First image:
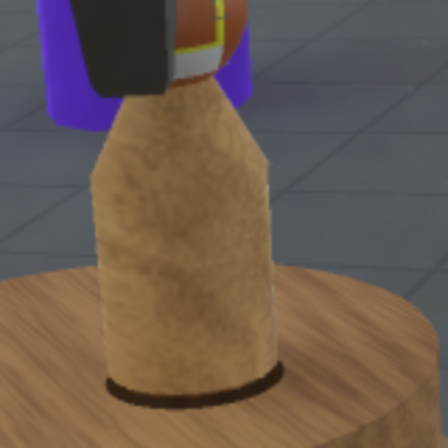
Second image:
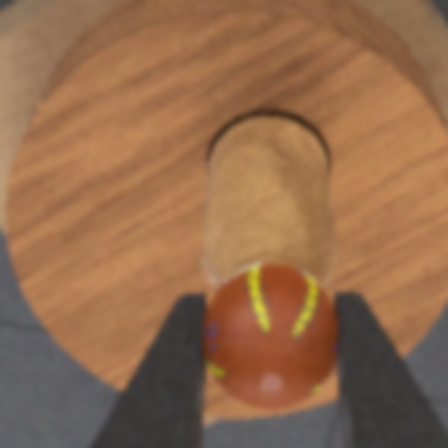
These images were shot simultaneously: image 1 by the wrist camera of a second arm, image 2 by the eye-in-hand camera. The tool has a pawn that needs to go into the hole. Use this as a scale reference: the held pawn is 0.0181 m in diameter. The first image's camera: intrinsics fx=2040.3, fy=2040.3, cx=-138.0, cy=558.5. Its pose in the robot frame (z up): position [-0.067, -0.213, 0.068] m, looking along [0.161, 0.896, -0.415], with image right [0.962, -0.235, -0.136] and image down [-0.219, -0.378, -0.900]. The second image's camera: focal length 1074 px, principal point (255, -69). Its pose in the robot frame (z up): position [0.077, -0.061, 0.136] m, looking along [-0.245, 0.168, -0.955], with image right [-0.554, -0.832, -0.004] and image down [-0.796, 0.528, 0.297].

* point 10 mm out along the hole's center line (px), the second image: (269, 200)
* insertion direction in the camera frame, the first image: [0.14, 0.90, 0.41]
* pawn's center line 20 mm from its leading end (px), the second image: (269, 245)
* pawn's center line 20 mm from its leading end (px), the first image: (179, 187)
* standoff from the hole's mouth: 1 mm
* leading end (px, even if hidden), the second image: (268, 169)
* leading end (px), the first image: (192, 367)
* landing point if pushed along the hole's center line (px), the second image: (268, 166)
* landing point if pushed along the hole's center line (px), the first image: (193, 376)
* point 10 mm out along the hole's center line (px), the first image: (187, 288)
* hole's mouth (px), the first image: (194, 376)

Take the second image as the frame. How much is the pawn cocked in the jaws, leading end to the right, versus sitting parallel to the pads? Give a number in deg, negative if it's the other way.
-0.1
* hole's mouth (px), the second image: (268, 165)

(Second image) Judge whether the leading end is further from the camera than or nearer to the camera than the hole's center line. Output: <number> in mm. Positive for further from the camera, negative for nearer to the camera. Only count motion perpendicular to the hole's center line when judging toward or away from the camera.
0
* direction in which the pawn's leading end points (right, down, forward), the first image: [0.14, 0.90, 0.42]
